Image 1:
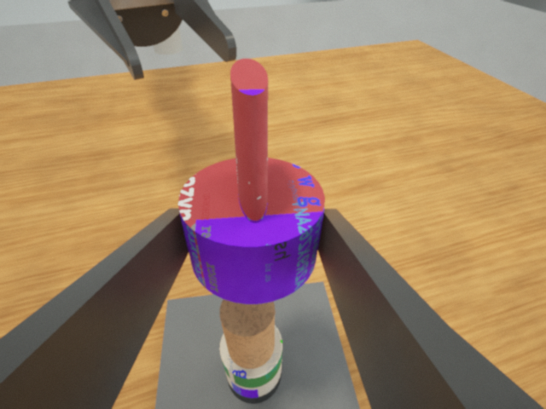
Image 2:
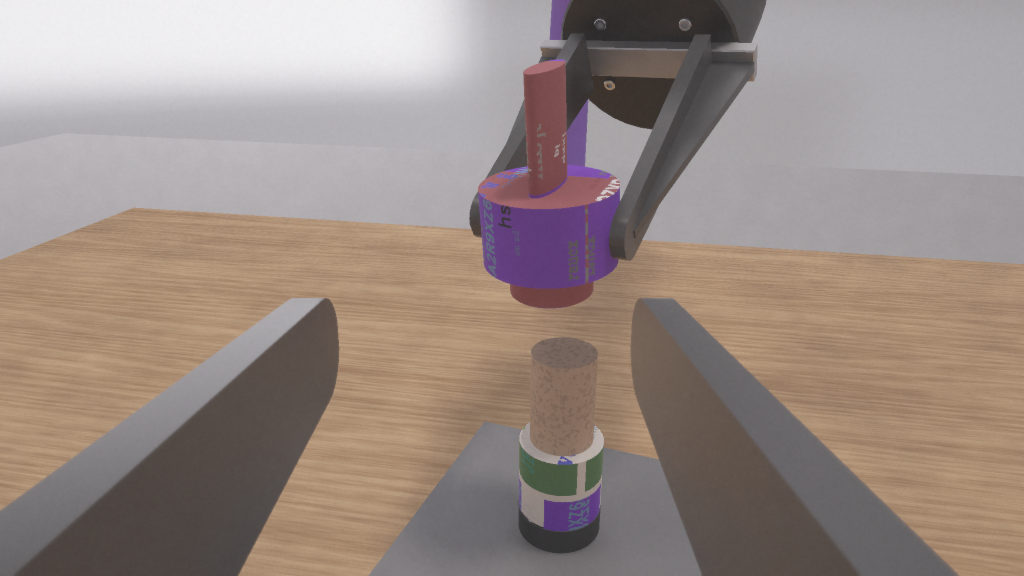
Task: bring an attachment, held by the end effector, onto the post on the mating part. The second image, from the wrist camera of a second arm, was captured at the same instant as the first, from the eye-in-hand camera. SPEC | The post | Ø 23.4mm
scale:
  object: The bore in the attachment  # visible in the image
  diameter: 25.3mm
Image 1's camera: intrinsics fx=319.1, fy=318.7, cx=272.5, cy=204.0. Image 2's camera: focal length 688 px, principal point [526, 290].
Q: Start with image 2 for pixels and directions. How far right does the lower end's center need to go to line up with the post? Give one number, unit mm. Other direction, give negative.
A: 4.9
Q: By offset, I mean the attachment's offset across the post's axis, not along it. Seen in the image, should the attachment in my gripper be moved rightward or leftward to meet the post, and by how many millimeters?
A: Rightward, 4.9 mm
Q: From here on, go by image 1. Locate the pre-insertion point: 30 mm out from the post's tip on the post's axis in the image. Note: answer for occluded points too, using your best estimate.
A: [242, 268]
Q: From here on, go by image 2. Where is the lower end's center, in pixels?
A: [551, 289]
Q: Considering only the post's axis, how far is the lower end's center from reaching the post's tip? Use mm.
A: 24.2 mm
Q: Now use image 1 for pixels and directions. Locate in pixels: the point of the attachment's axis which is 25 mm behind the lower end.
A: [253, 221]
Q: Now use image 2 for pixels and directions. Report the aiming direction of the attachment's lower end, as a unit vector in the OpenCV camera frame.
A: [0.04, 0.89, 0.44]
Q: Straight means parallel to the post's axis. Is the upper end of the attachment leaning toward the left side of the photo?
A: Yes
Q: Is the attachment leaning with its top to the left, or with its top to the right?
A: Top to the left
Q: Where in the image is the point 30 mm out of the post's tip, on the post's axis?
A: [567, 272]
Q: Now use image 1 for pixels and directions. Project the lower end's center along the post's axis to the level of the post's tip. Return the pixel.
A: [257, 302]
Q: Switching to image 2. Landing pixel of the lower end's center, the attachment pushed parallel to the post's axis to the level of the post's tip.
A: [550, 353]
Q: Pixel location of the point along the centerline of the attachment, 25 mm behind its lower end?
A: [549, 219]
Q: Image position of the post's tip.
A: [564, 352]
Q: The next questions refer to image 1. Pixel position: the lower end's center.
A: [254, 270]
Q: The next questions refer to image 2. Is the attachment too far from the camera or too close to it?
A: Too close to the camera, by 1.1 mm.
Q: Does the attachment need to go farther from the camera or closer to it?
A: Farther from the camera, by 1.1 mm.
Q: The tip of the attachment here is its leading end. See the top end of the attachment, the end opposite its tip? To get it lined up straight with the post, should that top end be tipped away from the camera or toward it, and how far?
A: Away from the camera, 4 degrees.
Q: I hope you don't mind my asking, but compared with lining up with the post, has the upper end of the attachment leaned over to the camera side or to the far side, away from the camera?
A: Camera side
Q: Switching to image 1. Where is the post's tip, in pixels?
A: [247, 309]
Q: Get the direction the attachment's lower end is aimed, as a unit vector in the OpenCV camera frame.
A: [-0.02, 0.77, 0.63]
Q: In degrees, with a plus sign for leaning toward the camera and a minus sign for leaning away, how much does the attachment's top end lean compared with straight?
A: -4°
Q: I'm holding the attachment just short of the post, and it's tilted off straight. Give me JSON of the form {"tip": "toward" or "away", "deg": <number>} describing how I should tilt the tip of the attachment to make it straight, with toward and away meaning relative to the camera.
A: {"tip": "away", "deg": 4}
